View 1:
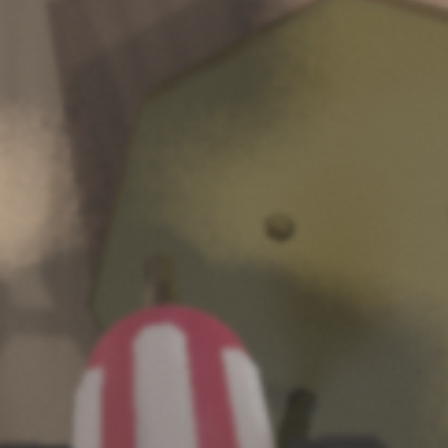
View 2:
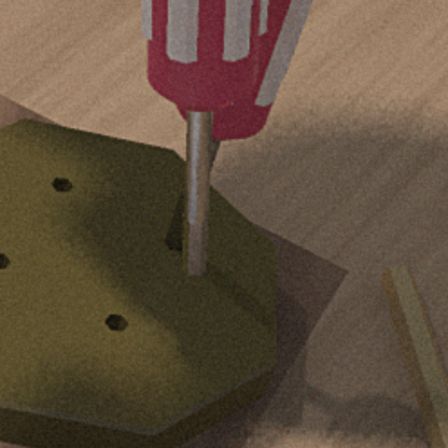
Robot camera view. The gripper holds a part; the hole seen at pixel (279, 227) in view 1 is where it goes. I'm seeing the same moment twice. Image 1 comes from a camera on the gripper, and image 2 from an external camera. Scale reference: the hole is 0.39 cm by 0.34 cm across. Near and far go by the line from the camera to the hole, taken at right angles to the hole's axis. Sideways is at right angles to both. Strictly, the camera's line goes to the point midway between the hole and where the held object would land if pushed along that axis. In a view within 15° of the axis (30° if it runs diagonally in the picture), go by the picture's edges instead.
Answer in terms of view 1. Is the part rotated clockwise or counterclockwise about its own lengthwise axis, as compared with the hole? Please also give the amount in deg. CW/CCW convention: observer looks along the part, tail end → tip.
clockwise, 7 deg

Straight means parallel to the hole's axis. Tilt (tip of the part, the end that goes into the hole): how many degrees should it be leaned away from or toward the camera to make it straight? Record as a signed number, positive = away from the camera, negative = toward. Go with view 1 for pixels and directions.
-8°

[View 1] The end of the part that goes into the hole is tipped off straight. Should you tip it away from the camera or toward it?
toward

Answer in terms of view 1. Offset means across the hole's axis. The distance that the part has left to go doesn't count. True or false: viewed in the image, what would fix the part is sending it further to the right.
True

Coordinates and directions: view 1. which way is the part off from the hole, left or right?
left

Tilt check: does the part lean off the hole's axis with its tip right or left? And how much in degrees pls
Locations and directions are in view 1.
left, 10 deg

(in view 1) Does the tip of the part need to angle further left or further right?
Further right
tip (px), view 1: (159, 267)
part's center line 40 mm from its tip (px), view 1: (171, 413)
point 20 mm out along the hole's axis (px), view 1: (253, 287)
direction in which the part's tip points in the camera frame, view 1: [-0.01, -0.24, 0.97]
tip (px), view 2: (193, 269)
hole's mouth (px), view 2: (116, 322)
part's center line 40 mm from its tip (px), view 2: (203, 35)
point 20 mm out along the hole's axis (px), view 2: (145, 233)
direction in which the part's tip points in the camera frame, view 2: [-0.01, 0.74, 0.67]
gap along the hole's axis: 21.2 mm
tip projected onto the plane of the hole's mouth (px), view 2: (160, 364)
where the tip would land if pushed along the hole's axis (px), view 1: (195, 205)

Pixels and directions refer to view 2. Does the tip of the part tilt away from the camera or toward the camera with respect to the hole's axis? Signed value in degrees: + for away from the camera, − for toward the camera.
-2

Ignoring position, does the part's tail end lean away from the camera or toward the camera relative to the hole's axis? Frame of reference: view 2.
away
